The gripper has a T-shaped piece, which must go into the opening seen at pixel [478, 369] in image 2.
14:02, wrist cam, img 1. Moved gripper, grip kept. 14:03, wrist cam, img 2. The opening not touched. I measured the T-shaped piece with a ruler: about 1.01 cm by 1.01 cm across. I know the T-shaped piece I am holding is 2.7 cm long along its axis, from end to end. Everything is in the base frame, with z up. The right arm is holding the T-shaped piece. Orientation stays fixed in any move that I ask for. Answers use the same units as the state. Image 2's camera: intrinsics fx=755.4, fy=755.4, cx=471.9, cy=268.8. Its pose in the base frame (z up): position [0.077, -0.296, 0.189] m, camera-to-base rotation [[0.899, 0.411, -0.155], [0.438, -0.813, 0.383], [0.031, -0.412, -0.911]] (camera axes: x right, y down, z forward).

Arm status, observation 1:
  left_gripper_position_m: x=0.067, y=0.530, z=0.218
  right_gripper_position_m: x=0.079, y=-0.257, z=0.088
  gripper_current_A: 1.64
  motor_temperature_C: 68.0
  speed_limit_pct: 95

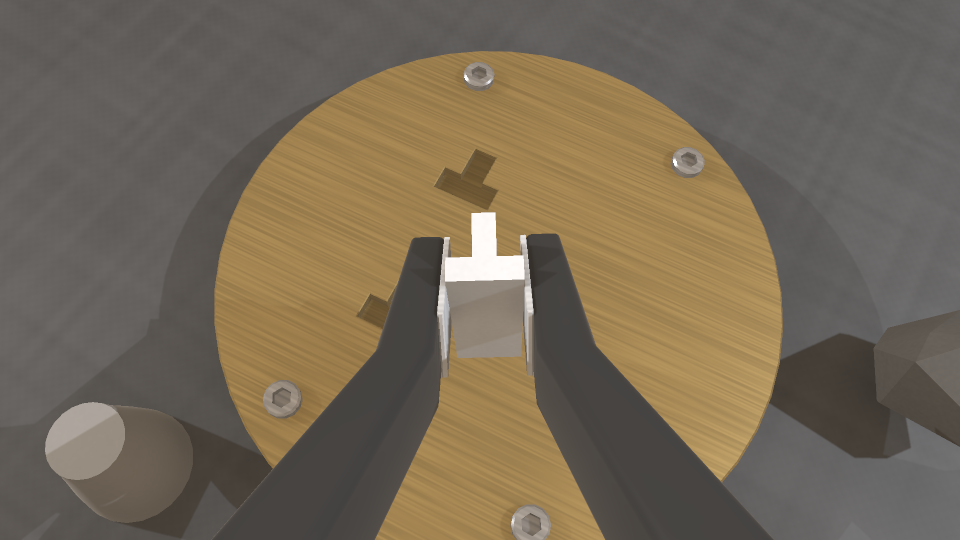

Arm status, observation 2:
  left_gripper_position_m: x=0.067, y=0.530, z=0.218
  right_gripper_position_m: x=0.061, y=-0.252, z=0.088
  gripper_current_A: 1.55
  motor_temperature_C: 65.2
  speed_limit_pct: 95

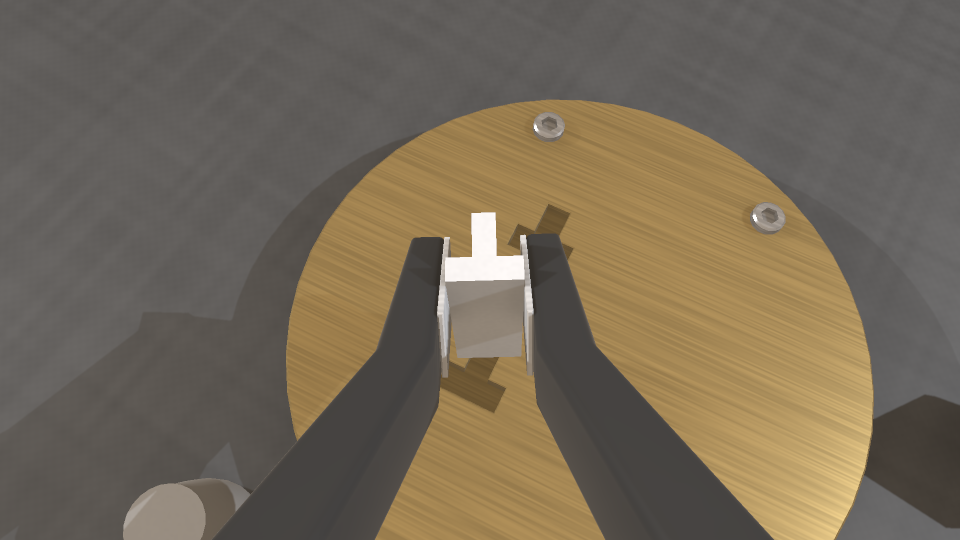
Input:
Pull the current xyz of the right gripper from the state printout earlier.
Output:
x=0.061, y=-0.252, z=0.088
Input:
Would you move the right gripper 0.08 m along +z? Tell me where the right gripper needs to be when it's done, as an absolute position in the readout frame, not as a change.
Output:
x=0.061, y=-0.252, z=0.168
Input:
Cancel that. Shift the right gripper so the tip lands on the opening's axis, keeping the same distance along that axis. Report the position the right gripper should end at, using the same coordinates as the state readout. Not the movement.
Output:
x=0.061, y=-0.255, z=0.088
